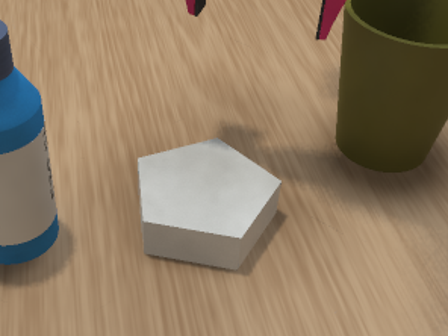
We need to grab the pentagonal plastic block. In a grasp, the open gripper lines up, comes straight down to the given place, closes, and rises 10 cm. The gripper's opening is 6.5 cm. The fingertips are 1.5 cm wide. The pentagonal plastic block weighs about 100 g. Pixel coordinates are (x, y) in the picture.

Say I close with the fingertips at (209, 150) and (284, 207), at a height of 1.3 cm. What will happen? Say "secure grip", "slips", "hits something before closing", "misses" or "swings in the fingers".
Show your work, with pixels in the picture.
Way in: clear.
The fingers overlap it by 1.2 cm from their tips.
Width at the pads: 5.7 cm
Once gripped, the pads press on it about 20° from head-on.
Weight: about 100 g
Center of mass: (203, 201), 3.3 cm horizontally from the middle of where it's gripped
The pads can hold that.
Answer: secure grip
